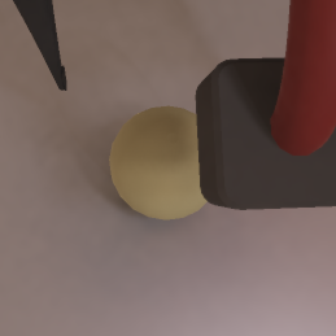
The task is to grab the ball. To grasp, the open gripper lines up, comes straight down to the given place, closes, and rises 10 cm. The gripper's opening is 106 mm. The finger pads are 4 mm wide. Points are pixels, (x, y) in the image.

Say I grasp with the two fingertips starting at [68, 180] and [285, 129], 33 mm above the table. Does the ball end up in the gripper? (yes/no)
yes
